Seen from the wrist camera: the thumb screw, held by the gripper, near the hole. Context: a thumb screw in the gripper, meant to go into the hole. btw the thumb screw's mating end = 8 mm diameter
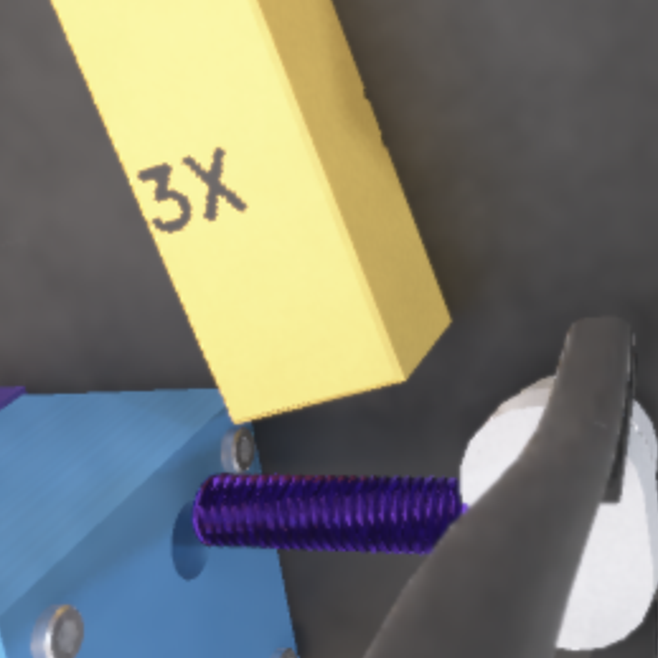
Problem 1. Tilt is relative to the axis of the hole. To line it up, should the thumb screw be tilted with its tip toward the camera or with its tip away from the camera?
Tilt it 7° with its tip toward the camera.
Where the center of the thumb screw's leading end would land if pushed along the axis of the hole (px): (194, 509)
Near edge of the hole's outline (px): (171, 540)
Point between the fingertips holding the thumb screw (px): (617, 489)
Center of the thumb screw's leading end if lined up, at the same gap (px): (210, 539)

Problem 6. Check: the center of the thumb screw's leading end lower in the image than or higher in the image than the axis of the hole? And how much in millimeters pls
Higher, 3.1 mm

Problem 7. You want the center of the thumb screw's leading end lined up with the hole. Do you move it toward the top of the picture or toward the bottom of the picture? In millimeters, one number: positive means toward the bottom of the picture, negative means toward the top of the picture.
3.1
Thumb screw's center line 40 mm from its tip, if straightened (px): (574, 500)
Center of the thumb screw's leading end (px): (212, 509)

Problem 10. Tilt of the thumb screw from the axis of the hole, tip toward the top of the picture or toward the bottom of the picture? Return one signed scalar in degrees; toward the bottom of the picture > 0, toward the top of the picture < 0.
-3
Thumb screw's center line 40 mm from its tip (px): (561, 519)
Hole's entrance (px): (192, 539)
